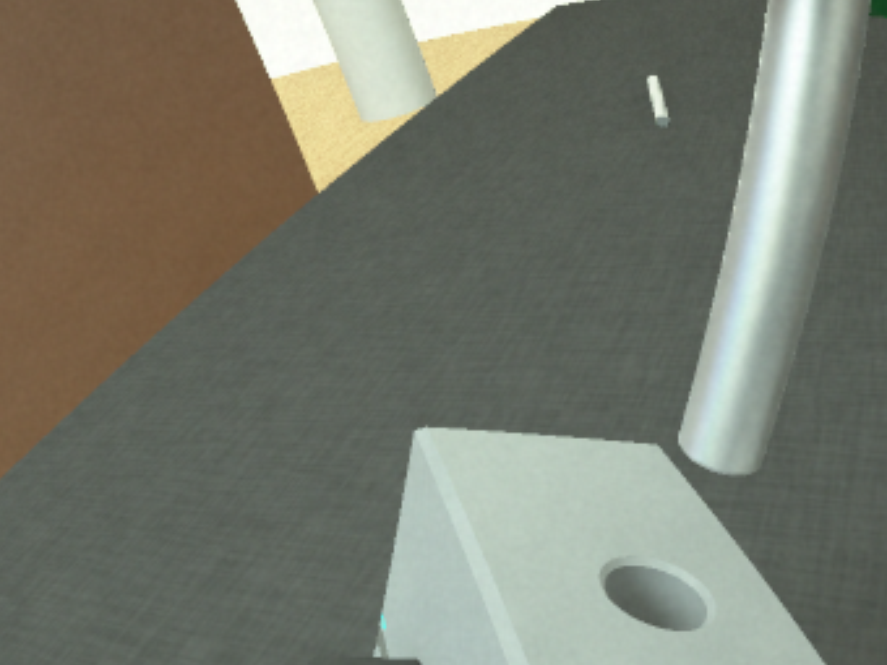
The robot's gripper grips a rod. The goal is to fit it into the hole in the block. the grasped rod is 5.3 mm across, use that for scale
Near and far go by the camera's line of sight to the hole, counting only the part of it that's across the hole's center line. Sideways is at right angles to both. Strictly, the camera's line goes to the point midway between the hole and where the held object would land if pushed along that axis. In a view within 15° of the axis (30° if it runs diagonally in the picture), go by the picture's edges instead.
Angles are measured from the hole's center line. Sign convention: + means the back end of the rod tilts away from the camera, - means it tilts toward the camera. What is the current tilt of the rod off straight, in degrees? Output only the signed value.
-2.1
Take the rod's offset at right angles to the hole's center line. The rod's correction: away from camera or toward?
Toward the camera.
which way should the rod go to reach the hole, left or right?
left
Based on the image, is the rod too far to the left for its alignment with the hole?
No
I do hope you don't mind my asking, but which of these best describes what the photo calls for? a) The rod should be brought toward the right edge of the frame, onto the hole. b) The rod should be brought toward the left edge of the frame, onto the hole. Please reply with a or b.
b
